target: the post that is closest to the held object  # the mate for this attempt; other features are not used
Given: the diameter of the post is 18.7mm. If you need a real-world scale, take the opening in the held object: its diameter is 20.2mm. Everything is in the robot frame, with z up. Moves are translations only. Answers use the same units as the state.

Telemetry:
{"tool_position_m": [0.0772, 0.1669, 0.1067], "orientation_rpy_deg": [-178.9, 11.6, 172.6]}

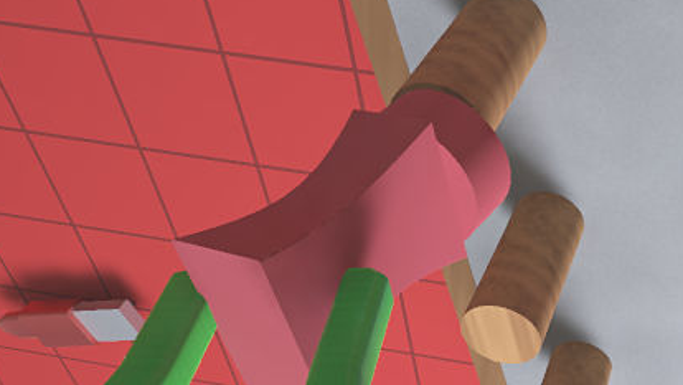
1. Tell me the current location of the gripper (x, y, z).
[0.0772, 0.1669, 0.1067]
